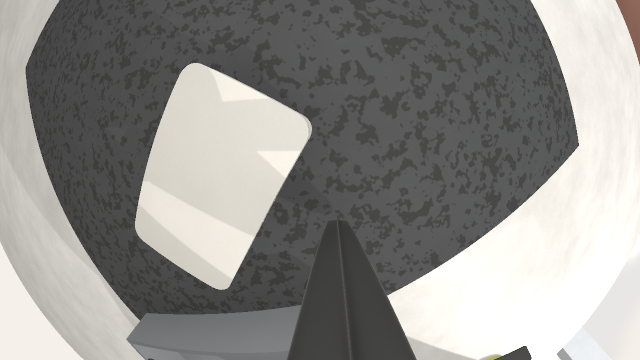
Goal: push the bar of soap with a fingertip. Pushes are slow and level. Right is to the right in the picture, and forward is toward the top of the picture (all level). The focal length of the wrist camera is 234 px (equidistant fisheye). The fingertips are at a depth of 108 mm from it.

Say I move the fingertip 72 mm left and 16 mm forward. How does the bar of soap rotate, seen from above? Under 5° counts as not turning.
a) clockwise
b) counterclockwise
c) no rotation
a

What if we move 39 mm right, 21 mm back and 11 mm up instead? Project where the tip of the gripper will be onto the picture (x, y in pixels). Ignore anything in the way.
(416, 268)

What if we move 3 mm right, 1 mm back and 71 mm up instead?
(370, 359)

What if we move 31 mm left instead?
(272, 222)

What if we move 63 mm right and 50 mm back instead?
(436, 292)
